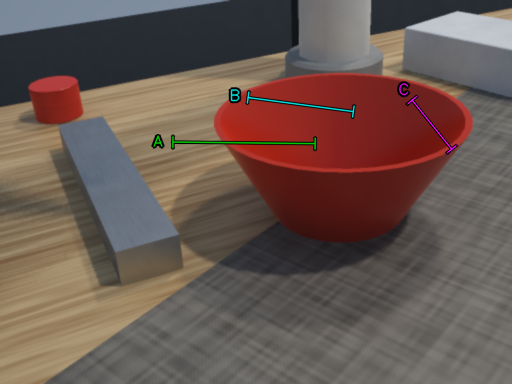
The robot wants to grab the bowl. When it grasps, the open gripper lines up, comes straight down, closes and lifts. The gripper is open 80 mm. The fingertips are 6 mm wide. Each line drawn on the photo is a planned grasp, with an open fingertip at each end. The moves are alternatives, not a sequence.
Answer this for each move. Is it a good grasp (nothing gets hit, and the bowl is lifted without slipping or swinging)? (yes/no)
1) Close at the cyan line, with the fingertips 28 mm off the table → no
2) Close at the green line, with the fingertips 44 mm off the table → no
